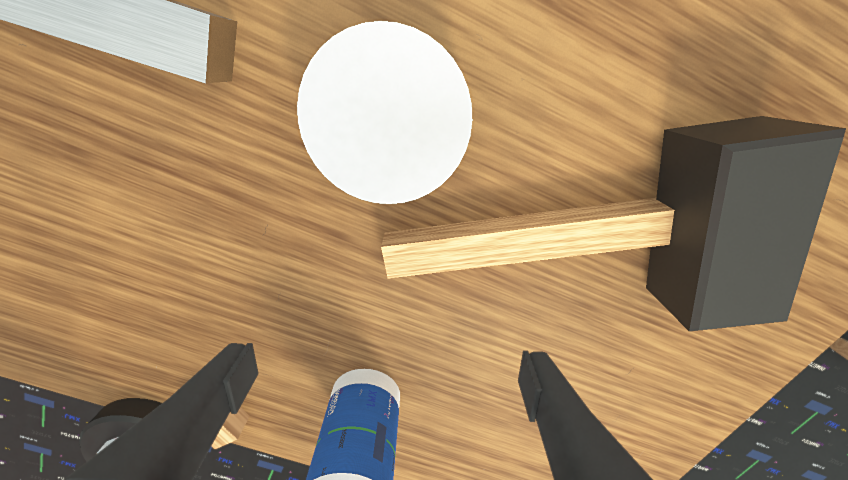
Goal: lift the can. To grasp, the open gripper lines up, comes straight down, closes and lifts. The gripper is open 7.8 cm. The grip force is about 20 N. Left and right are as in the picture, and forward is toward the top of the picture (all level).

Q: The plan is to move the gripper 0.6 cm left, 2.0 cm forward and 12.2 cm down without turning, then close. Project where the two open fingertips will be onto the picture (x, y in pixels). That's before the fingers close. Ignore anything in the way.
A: [327, 179] and [465, 183]

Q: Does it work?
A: No
